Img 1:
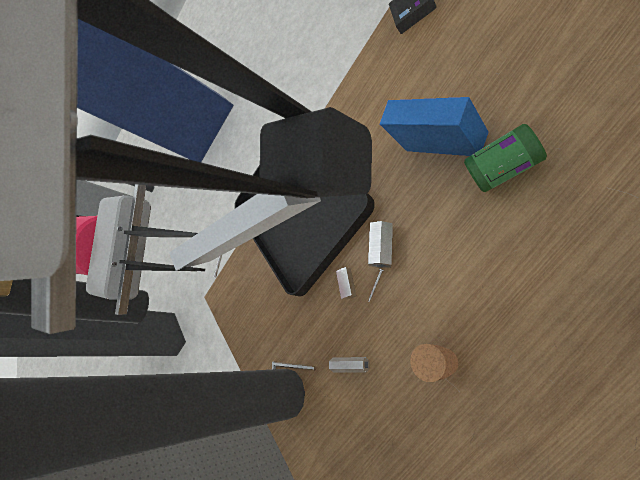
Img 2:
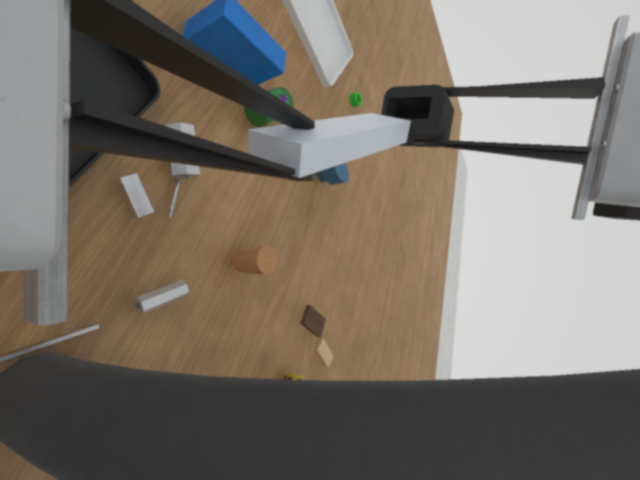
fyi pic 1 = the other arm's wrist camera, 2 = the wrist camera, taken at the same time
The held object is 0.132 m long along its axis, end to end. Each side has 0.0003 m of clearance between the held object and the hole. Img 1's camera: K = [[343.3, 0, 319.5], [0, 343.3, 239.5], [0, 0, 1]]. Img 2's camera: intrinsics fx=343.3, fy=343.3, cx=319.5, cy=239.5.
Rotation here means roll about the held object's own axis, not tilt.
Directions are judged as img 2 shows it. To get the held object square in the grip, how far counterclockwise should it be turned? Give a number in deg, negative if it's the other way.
19
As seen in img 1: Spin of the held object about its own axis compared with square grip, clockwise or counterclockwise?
Counterclockwise
